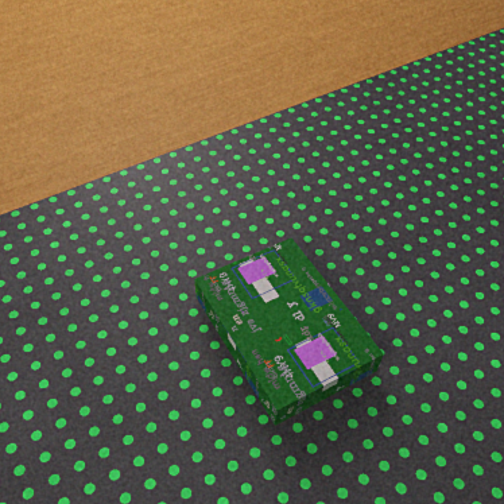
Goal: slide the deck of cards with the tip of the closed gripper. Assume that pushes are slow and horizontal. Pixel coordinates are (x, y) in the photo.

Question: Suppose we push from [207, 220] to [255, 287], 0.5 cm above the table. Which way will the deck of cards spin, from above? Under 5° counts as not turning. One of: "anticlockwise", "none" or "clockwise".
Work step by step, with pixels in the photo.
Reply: In the photo, it goes mostly down.
The center of mass is at [284, 324].
The push's line passes through the center of mass.
Pushing down, through the center of mass, slides it with almost no turn.
Answer: none
